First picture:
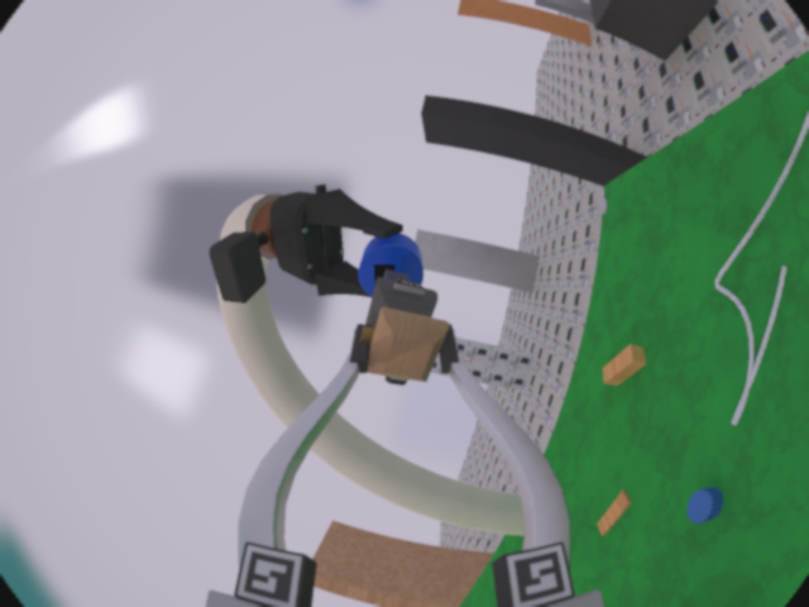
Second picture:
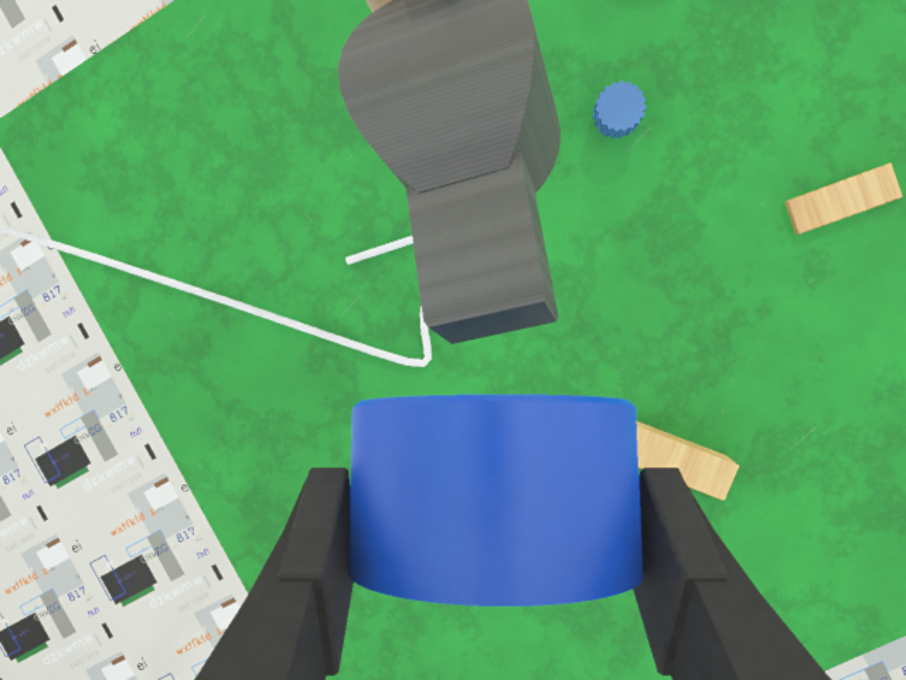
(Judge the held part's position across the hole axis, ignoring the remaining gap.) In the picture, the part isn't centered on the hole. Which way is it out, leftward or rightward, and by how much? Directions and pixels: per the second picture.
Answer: Leftward, 2 mm
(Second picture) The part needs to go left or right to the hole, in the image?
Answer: Right
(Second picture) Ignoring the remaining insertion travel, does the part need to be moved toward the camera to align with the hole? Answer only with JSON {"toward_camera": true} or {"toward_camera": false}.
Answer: {"toward_camera": true}
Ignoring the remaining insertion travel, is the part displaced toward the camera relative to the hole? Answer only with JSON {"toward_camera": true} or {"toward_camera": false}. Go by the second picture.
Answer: {"toward_camera": false}
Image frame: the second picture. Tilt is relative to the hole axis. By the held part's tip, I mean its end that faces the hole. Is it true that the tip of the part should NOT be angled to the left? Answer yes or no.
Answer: no
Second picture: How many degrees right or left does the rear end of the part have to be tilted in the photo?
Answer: 8° right.
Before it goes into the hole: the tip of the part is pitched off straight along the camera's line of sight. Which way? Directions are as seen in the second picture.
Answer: Toward the lens
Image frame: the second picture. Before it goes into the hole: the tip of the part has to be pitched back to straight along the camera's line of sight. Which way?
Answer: Away from the lens
